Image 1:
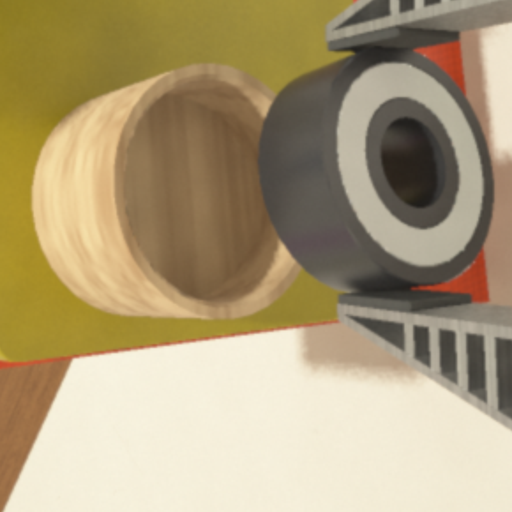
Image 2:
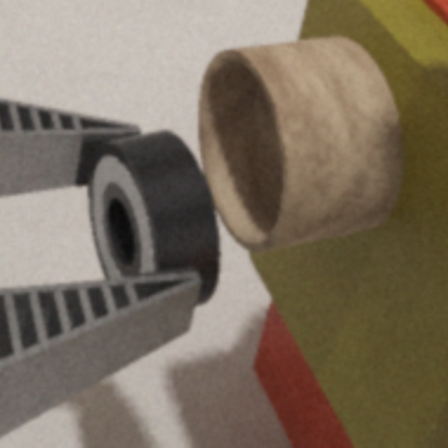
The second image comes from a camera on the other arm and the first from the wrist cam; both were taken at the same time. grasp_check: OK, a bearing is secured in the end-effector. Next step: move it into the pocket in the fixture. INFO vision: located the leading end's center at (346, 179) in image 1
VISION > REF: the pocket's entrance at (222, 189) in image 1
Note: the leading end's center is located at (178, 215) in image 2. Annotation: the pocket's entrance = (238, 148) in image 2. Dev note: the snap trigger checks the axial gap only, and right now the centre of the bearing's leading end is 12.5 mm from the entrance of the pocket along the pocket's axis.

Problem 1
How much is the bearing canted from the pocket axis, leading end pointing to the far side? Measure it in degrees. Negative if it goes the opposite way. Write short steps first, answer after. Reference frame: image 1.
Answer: Leading end at (346, 179)
10 mm back along its center line: (390, 168)
If it were straight, that would be at (390, 172)
The difference has a component of 0.9 px to the far side
At about 4.09 px/mm, that's 0.9 / 4.09 = 0.2 mm
Its tail end leans asin(0.2 / 10) = 1° that way, so its leading end points to the near side
Final answer: -1
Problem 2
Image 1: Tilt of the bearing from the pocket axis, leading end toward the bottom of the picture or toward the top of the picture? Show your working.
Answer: Leading end at (346, 179)
10 mm back along its center line: (390, 168)
If it were straight, that would be at (390, 172)
The difference has a component of 4.6 px toward the top of the picture
At about 5.86 px/mm, that's 4.6 / 5.86 = 0.8 mm
Its tail end leans asin(0.8 / 10) = 5° that way, so its leading end points toward the bottom of the picture
Final answer: down
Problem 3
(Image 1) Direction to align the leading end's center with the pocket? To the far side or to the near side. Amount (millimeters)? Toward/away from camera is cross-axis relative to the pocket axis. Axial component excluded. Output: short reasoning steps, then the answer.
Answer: Image 1: leading end at (346, 179), pocket at (222, 189)
Image 2: leading end at (178, 215), pocket at (238, 148)
Let g be the gap along the axis, d the offset away from image 1's camera, and s the offset downward in image 1
s ≈ 1.5 mm
In image 1 it looks 22.0 mm out along the axis: 0.63 g + 0.78 d - 0.01 s = 22.0
In image 2 it looks 16.8 mm out along the axis: 0.9 g + 0.27 d + 0.33 s = 16.8
Solving: g = 12.7 mm, d = 17.9 mm
Final answer: near side, 17.9 mm
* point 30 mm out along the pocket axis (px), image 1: (345, 170)
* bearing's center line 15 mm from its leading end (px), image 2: (121, 231)
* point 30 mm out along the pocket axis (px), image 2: (119, 168)
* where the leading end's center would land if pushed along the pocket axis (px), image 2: (225, 206)
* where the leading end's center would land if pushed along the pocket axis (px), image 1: (297, 186)
